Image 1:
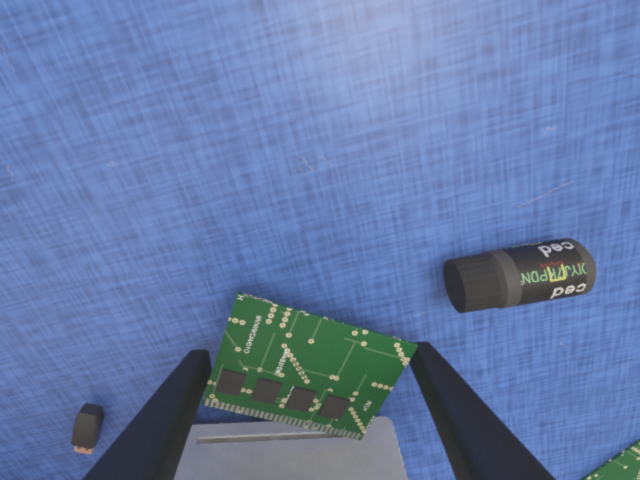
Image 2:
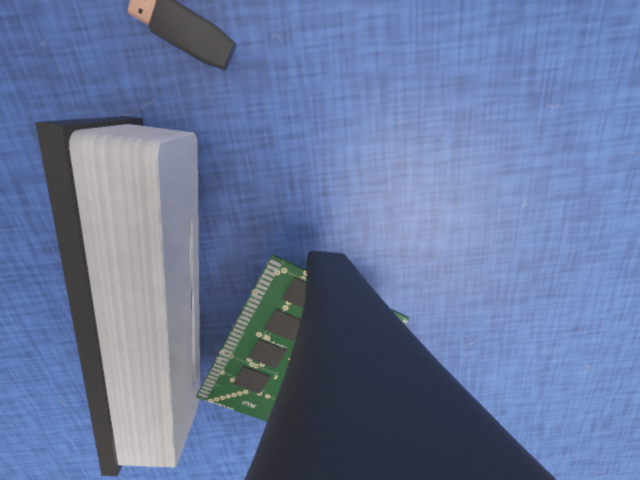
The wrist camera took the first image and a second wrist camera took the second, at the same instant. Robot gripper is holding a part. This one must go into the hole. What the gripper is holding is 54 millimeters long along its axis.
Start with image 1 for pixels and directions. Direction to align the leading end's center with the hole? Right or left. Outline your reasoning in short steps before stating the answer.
Leading end at (284, 421), hole at (276, 436)
Gap along the axis ≈ 14.3 mm
Pushed straight in, it lands at (285, 445)
Its miss has a component of 8.4 px right
Scale that way ≈ 2.35 px/mm
Offset = 8.4 / 2.35 = 3.6 mm
So: left
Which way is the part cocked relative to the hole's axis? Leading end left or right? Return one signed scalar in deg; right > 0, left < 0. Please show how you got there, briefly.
Leading end at (284, 421)
50 mm back along its center line: (328, 328)
If it were straight, that would be at (277, 321)
The difference has a component of 50.3 px right
At about 2.82 px/mm, that's 50.3 / 2.82 = 17.8 mm
Its back end leans asin(17.8 / 50) = 21° that way, so its leading end points left
So: -21
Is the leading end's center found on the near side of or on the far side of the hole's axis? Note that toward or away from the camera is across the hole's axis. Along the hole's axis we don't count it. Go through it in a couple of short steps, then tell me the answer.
Image 1: leading end at (284, 421), hole at (276, 436)
Image 2: leading end at (230, 331), hole at (192, 311)
Let g be the gap along the axis, d the offset away from image 1's camera, and s the offset to the right in image 1
s ≈ 3.6 mm
In image 1 it looks 4.7 mm out along the axis: 0.6 g + 0.8 d - 0.01 s = 4.7
In image 2 it looks 13.6 mm out along the axis: 0.97 g + 0.18 d + 0.18 s = 13.6
Solving: g = 14.2 mm, d = -4.8 mm
So: near side
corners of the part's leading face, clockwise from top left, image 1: (205, 402), (357, 436), (357, 440), (204, 405)
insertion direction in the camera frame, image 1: [0.01, 0.92, 0.38]
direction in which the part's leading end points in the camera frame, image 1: [-0.35, 0.87, 0.35]
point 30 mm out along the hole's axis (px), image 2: (276, 318)
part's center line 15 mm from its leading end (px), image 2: (268, 346)
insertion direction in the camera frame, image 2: [-0.99, -0.10, -0.09]
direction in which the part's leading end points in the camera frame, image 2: [-0.88, -0.43, -0.21]
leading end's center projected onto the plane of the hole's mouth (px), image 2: (189, 328)
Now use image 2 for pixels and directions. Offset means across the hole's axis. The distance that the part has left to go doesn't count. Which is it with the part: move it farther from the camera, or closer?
Move it farther from the camera, 0.8 mm.
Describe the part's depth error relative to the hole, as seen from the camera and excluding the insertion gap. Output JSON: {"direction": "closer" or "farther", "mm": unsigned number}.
{"direction": "closer", "mm": 0.8}
